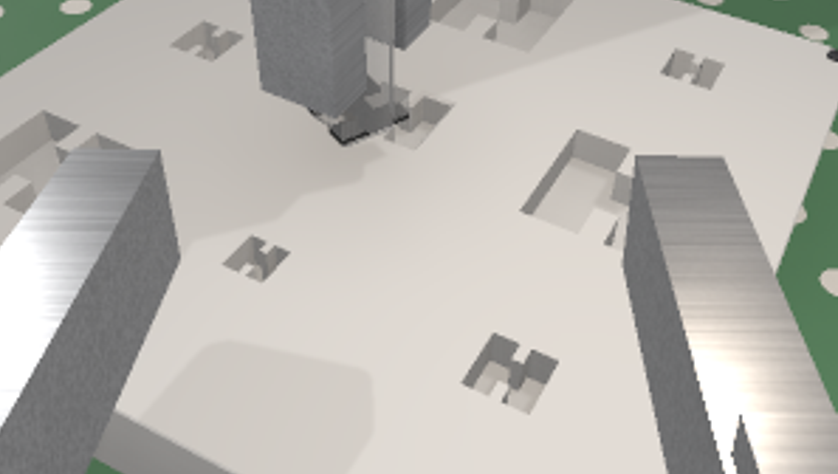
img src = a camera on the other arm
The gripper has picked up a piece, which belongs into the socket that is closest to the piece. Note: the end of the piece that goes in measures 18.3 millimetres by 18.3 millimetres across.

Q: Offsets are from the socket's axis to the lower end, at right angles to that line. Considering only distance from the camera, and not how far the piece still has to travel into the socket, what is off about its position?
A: It is too close to the camera
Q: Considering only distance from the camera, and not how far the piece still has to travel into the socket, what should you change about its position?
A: Move it farther from the camera
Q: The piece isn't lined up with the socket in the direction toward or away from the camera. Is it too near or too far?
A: Too near
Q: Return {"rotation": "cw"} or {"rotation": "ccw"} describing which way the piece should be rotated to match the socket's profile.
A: {"rotation": "ccw"}
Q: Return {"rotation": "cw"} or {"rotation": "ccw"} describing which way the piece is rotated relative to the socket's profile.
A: {"rotation": "cw"}
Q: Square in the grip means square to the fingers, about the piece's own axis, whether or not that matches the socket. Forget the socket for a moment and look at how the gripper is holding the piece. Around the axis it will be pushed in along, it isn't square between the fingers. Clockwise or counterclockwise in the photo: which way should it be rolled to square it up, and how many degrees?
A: counterclockwise, 27 degrees
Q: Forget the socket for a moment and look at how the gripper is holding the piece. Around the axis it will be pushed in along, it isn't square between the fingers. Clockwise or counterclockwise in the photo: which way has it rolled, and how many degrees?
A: clockwise, 27 degrees
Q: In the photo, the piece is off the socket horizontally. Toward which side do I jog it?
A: The right side
